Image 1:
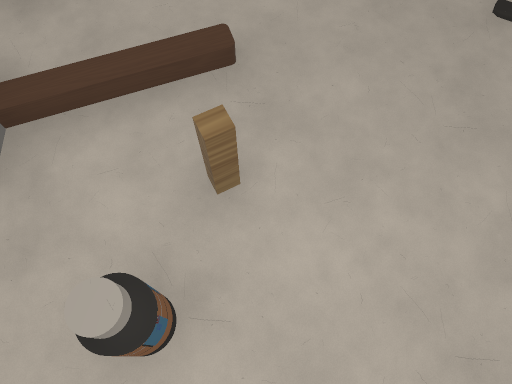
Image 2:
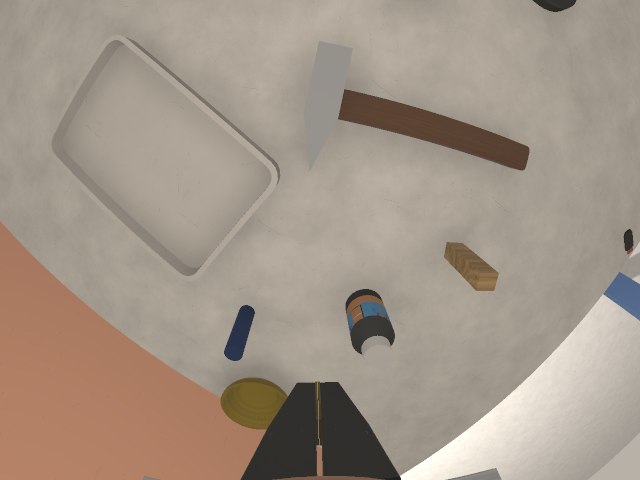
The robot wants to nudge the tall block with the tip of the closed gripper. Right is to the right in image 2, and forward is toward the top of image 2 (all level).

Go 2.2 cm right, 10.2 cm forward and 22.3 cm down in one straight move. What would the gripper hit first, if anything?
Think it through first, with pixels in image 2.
Path of the gripper's tip: (317, 395) to (336, 132)
Height above the table: 23.3 cm to 1.0 cm
After 22.4 cm, a finger hits the hammer at (328, 135).
Answer: The hammer
